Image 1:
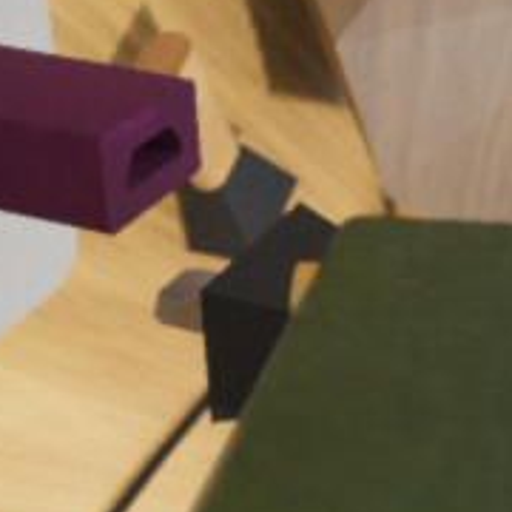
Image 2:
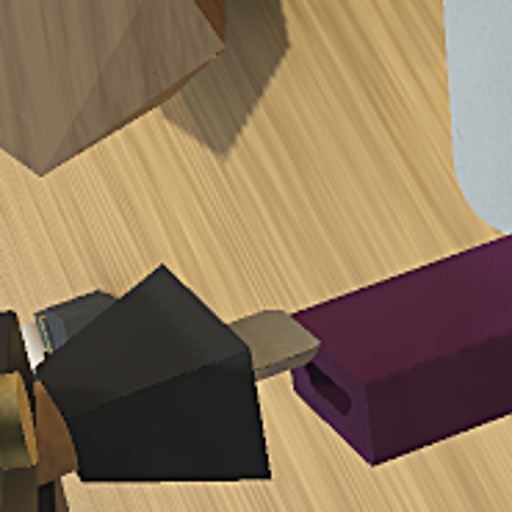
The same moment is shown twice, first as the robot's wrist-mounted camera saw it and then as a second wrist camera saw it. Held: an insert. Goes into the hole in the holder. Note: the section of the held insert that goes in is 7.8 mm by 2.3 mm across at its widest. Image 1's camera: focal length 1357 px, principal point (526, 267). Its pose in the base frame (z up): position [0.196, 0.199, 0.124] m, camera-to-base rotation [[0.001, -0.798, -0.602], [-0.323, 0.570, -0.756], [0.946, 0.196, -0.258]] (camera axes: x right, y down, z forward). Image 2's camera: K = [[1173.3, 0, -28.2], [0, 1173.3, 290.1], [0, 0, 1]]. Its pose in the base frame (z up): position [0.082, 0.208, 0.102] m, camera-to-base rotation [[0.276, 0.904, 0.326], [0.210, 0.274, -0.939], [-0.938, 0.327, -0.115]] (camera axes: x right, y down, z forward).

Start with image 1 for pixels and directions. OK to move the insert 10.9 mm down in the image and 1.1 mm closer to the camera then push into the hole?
No. That move goes the wrong way. Move the insert 10.9 mm up in the image and 1.1 mm closer to the camera. Then slide it straight in.
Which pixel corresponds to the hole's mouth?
(154, 155)
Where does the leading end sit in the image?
(172, 289)
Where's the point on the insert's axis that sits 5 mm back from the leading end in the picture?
(224, 301)
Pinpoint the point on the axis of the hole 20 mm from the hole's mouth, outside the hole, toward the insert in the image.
(367, 197)
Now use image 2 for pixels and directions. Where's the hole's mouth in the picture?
(326, 388)
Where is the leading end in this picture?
(302, 334)
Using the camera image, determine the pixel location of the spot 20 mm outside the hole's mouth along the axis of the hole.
(125, 463)
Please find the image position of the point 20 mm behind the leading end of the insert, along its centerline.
(81, 415)
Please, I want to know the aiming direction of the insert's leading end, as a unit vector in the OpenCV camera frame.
[0.94, -0.33, 0.11]
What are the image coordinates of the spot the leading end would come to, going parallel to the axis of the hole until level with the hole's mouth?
(343, 319)
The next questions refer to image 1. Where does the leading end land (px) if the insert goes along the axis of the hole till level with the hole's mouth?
(133, 280)
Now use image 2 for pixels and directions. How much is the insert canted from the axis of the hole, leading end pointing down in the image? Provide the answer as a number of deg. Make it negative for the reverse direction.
0
